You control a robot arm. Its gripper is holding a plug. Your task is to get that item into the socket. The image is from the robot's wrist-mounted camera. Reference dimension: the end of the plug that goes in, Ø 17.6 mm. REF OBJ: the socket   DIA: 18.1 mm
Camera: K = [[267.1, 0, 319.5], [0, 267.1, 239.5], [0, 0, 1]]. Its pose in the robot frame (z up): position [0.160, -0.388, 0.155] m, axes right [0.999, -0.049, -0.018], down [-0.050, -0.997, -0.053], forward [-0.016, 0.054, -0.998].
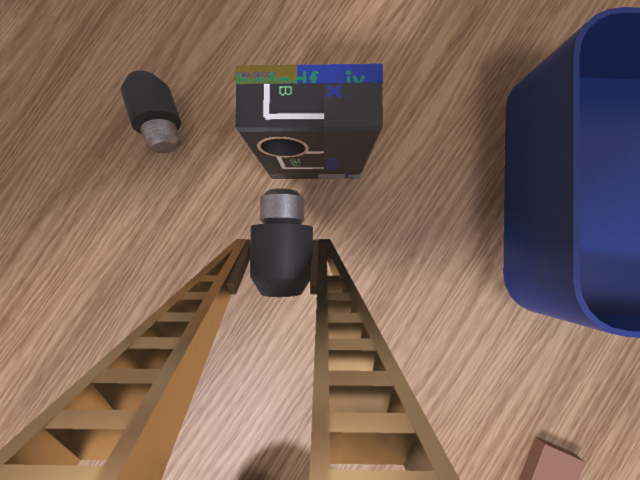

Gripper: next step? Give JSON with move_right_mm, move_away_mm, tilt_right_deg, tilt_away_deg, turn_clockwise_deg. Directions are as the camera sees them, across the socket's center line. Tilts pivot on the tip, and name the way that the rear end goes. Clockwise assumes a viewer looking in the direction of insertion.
{"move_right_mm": 0.1, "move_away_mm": -0.1, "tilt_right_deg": 0, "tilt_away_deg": 0, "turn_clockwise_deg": 0}
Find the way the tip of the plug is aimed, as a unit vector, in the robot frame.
[0.05, 1.00, 0.00]
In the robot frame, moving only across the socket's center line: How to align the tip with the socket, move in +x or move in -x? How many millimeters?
+x, 0.1 mm
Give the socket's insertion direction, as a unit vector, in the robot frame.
[0.05, 1.00, 0.00]
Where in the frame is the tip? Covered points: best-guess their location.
[282, 192]
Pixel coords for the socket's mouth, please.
[283, 148]
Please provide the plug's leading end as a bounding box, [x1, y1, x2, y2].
[267, 188, 297, 195]
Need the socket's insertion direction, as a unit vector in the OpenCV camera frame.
[0.00, -1.00, 0.05]
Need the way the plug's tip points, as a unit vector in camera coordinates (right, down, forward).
[0.00, -1.00, 0.05]
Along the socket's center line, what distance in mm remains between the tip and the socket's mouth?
18.1 mm
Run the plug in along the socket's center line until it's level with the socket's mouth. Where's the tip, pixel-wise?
[282, 148]
